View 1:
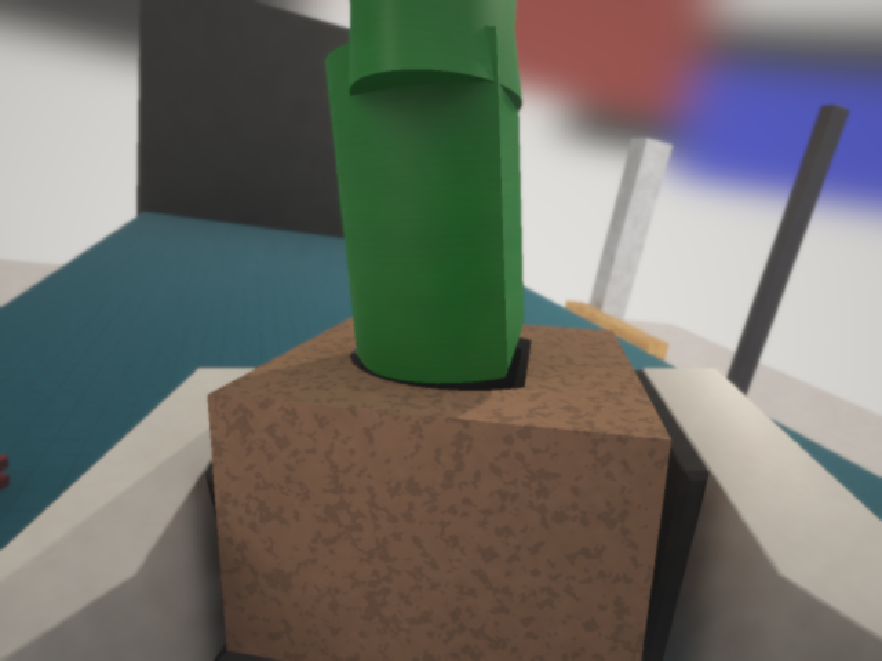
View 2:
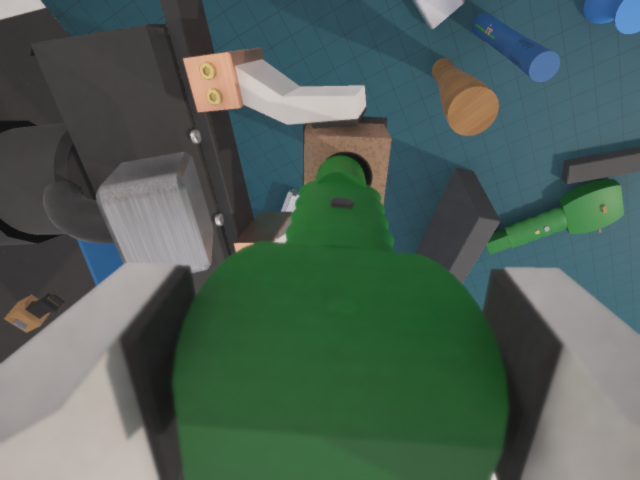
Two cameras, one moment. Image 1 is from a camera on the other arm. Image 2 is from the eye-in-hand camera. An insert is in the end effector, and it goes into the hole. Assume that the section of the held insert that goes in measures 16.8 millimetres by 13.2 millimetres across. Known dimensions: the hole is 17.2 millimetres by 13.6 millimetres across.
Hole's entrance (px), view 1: (461, 354)
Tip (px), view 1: (459, 350)
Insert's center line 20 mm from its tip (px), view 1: (444, 89)
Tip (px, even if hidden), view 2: (340, 179)
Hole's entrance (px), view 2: (345, 178)
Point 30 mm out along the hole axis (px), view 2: (349, 216)
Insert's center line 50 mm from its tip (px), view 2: (339, 239)
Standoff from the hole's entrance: 0.9 mm
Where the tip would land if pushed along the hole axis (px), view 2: (340, 178)
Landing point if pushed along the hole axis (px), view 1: (459, 360)
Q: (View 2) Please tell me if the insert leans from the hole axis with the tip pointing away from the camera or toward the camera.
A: Away
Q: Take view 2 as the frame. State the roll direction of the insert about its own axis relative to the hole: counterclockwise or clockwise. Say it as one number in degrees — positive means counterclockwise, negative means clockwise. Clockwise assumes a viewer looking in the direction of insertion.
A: -2
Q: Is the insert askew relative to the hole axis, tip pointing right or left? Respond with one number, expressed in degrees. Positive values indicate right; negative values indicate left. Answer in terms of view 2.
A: +1
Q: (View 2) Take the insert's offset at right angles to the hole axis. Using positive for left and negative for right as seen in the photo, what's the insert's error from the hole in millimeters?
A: +1.8 mm
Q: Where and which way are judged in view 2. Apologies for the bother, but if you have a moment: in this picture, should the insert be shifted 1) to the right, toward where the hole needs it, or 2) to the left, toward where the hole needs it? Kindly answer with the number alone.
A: 1
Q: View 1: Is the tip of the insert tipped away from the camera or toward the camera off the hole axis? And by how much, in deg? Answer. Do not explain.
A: Away, 1°
